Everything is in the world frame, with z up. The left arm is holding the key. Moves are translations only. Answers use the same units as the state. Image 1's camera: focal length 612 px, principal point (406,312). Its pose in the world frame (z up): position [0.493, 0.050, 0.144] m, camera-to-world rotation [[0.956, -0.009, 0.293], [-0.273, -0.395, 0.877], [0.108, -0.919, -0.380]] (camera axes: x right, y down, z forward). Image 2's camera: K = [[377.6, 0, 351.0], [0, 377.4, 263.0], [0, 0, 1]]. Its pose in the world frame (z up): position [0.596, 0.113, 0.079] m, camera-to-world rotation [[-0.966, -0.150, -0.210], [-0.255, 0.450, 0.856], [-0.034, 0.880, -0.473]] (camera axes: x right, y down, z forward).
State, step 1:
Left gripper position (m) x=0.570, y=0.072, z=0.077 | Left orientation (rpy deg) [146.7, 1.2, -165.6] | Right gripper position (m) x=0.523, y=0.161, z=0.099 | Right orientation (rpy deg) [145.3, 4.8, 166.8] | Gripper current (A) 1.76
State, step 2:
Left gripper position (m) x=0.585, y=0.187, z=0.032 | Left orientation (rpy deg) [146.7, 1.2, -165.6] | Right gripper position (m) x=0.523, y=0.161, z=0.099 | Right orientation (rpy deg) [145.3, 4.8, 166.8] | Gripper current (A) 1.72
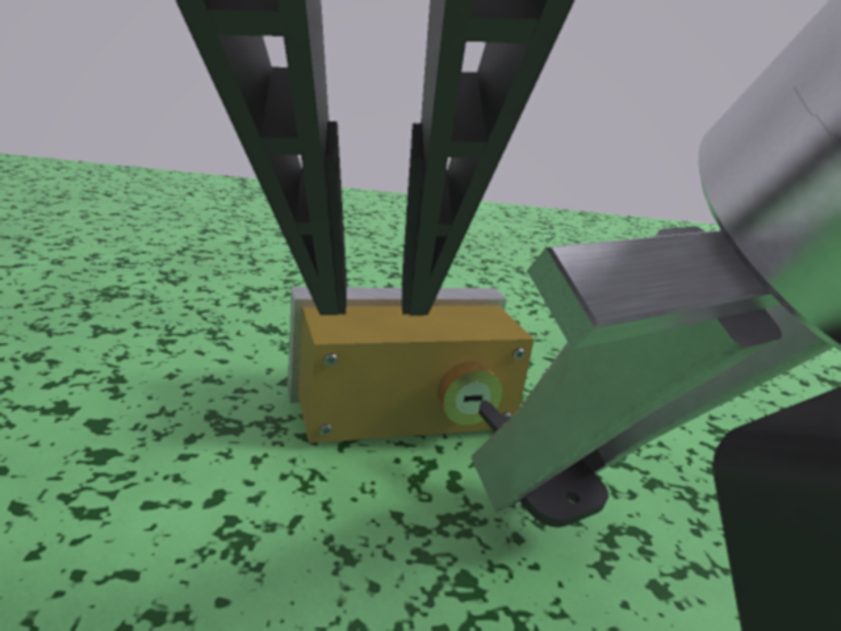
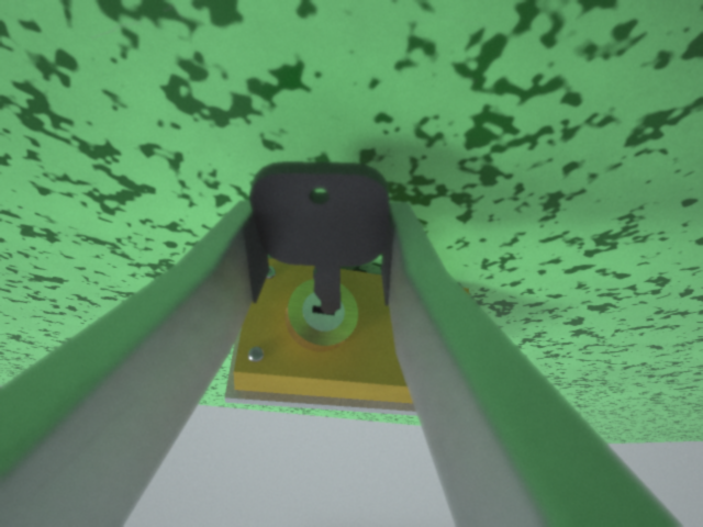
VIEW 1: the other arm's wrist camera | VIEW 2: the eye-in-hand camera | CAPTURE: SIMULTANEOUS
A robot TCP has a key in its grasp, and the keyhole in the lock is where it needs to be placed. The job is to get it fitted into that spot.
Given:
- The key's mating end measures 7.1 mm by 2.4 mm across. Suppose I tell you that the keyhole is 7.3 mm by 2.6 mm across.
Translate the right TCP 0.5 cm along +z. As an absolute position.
x=0.523, y=0.161, z=0.104
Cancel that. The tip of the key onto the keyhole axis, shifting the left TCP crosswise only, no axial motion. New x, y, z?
x=0.585, y=0.187, z=0.029
